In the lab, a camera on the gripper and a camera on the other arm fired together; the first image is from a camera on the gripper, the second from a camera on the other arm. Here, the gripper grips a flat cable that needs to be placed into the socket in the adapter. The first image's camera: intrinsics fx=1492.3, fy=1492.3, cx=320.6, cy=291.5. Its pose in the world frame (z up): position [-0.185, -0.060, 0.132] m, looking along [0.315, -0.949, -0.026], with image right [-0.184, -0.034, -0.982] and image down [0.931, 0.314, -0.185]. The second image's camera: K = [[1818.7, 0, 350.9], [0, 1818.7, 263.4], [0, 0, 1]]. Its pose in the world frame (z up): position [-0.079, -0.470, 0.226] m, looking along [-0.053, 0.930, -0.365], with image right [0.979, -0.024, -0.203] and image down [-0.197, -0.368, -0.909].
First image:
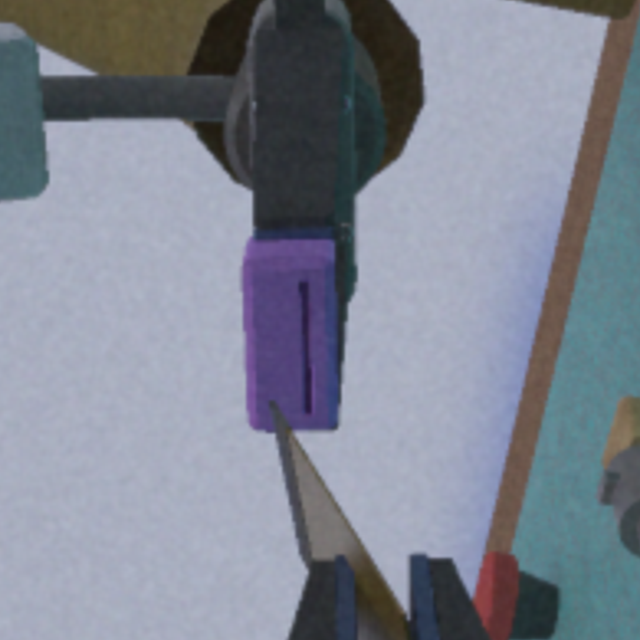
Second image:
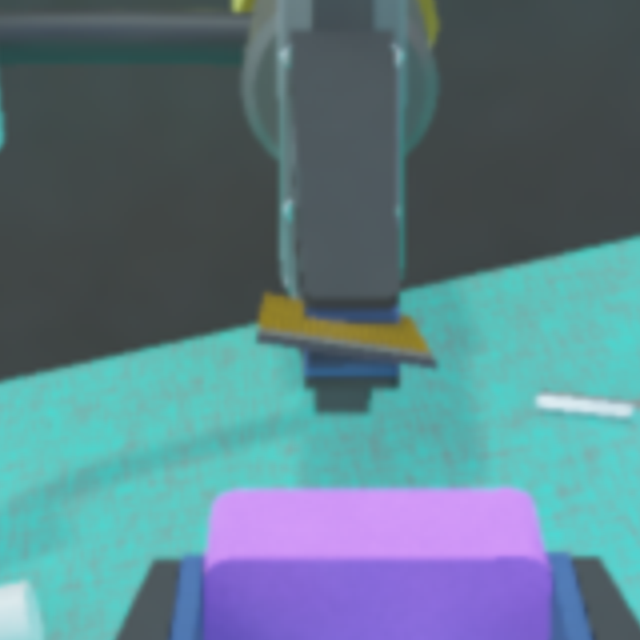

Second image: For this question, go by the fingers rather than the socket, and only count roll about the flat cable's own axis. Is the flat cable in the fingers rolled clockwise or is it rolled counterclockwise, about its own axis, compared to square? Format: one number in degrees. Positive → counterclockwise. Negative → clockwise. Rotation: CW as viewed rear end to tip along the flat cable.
9
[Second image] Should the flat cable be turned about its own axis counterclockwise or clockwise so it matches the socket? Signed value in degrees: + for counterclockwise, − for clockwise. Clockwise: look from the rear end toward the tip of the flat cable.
-9
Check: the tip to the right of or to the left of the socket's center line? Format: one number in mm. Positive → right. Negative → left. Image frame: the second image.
-1.9
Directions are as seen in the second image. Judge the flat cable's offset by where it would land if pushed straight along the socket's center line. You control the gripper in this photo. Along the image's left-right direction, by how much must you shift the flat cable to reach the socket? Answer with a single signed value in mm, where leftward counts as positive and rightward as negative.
-1.9 mm
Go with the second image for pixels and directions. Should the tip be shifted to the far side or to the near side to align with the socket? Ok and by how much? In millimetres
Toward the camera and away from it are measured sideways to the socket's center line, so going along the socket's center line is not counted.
far side, 2.2 mm
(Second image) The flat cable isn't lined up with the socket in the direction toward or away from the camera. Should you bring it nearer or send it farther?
Farther
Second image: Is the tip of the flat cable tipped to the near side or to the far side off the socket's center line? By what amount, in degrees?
near side, 15°
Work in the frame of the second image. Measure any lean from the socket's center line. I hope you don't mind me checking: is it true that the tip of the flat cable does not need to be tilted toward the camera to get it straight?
Yes
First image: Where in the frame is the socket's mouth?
[306, 349]
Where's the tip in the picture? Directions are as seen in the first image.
[287, 479]
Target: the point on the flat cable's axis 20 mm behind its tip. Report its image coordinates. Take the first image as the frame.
[324, 543]
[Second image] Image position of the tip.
[346, 353]
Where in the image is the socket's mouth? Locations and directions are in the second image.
[372, 576]
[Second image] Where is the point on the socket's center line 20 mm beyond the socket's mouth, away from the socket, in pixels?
[367, 489]
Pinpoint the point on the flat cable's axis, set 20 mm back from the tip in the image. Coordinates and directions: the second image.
[343, 335]
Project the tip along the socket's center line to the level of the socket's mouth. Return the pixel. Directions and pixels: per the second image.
[354, 558]
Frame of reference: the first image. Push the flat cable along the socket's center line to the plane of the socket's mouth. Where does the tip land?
[294, 338]
